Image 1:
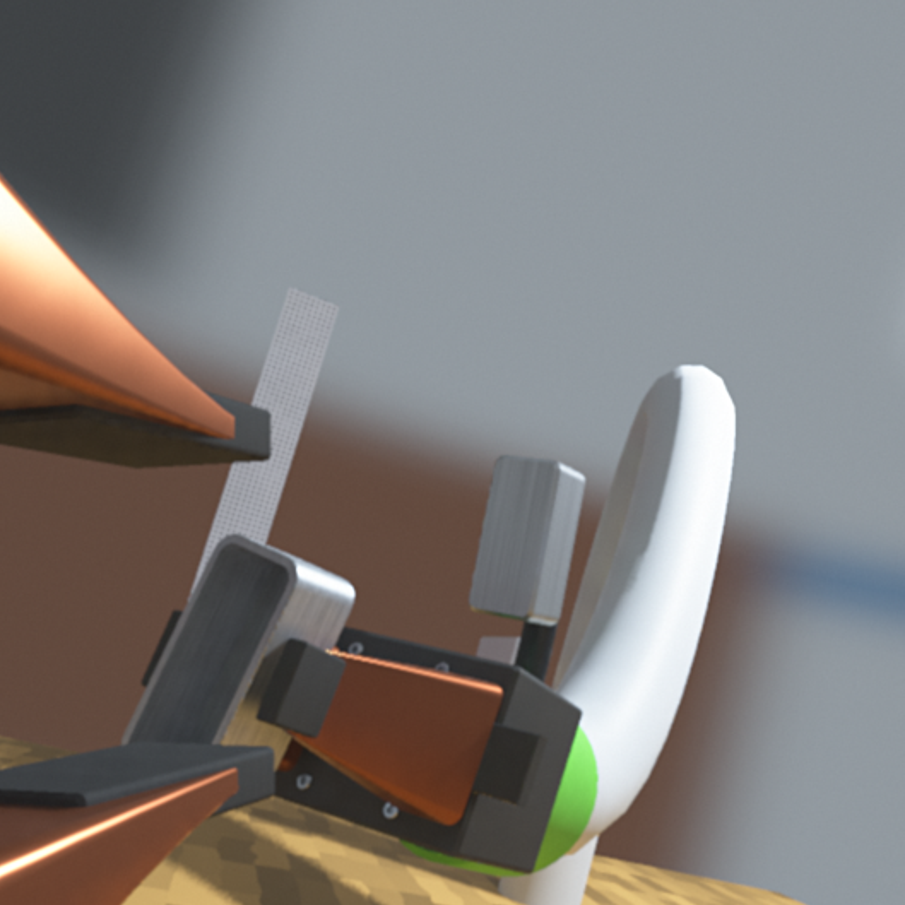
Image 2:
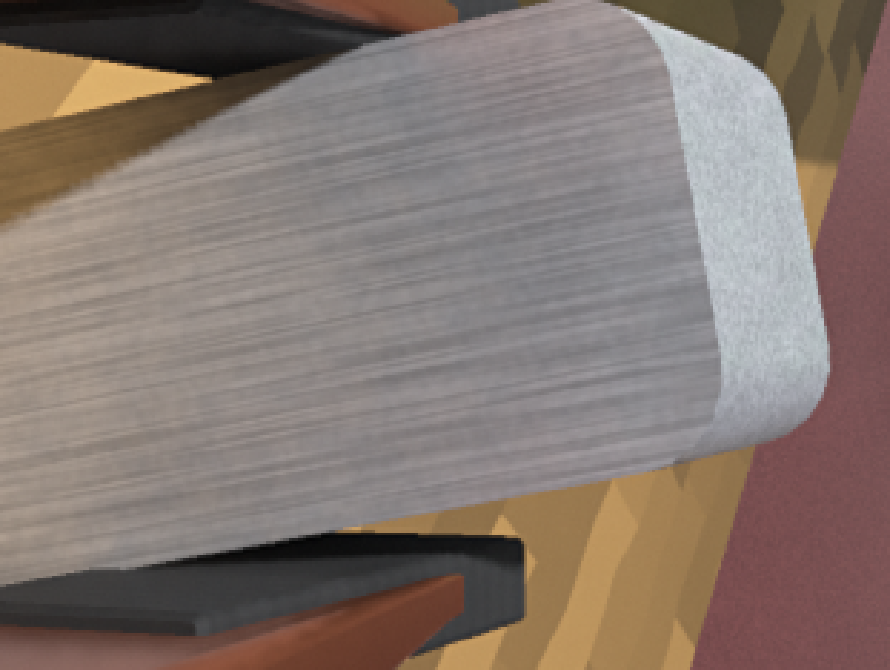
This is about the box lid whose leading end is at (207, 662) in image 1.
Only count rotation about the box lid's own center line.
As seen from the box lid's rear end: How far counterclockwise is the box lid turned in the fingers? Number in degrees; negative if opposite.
10
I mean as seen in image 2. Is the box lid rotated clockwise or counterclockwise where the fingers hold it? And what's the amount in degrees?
counterclockwise, 10 degrees
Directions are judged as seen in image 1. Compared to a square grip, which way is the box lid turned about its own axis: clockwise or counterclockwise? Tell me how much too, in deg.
clockwise, 10 degrees
